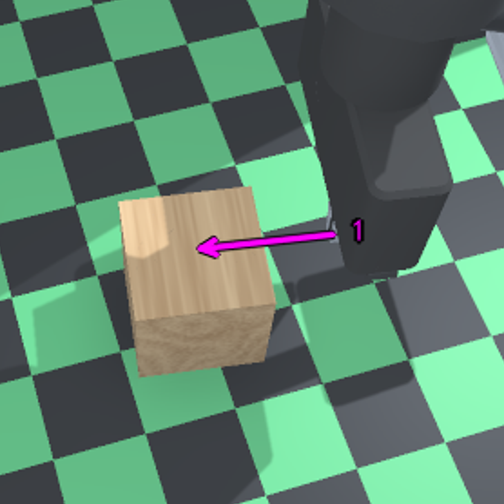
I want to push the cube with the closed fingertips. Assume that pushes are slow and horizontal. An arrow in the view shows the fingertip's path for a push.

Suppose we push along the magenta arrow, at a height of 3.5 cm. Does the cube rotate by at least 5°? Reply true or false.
true
